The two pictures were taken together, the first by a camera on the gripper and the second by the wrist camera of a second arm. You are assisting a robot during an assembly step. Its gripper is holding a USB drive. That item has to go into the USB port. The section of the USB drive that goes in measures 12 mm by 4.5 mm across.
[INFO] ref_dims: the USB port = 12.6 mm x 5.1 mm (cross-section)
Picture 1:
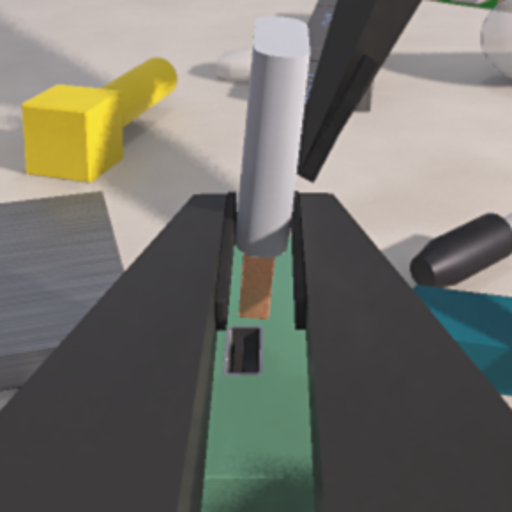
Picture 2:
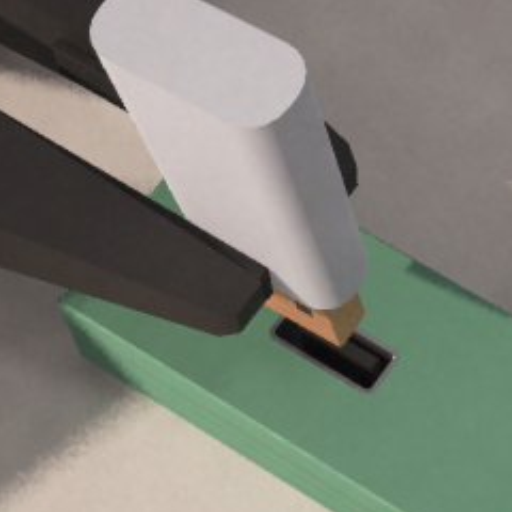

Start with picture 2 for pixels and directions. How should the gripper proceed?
Tilt the USB drive's top 7 deg to the right, pivoting on its lower end. Move the USB drive 2.3 mm to the right. Then push it straight in.
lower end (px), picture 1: (254, 296)
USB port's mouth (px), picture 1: (244, 349)
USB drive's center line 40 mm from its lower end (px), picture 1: (279, 54)
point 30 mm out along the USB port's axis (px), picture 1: (240, 173)
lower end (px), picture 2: (305, 304)
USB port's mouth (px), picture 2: (333, 344)
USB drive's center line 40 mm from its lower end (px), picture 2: (206, 74)
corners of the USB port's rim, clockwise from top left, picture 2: (299, 299), (395, 355), (368, 391), (272, 333)
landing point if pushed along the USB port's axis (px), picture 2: (312, 350)
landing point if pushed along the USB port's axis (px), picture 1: (255, 355)
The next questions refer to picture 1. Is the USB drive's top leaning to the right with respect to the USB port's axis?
yes
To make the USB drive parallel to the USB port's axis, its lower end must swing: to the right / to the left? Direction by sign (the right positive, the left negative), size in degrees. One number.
6
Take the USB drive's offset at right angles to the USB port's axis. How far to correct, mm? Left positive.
1.8 mm
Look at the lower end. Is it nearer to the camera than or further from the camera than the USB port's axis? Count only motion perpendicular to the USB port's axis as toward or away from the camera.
nearer
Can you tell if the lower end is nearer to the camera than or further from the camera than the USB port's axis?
nearer
